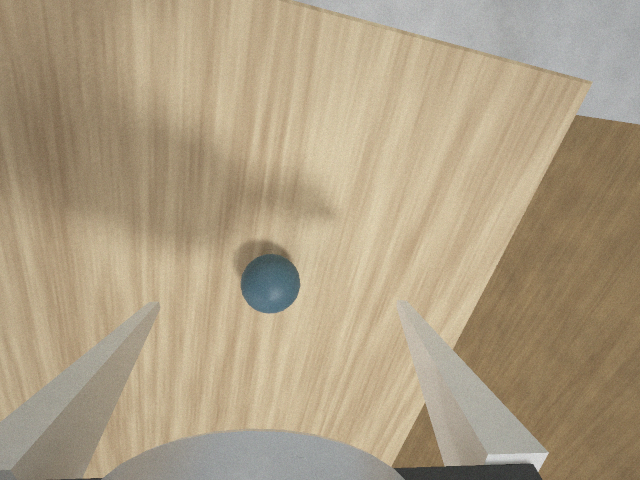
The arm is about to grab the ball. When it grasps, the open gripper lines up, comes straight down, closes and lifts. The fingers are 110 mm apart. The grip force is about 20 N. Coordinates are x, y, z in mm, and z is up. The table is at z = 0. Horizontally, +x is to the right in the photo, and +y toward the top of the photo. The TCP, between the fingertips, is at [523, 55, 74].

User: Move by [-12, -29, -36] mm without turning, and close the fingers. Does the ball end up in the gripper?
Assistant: No.

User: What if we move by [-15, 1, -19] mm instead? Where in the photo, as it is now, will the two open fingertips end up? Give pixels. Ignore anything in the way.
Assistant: [144, 281] and [359, 280]

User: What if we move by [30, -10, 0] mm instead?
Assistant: [227, 319] and [454, 317]

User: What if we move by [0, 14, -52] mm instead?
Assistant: [189, 228] and [377, 229]

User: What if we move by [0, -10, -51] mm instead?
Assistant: [195, 265] and [374, 264]

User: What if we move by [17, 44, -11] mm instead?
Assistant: [188, 205] and [439, 208]

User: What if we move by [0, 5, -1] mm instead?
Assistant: [158, 294] and [397, 293]

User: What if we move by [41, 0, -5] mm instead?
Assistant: [251, 295] and [477, 294]

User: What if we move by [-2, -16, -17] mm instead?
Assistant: [175, 310] and [382, 308]
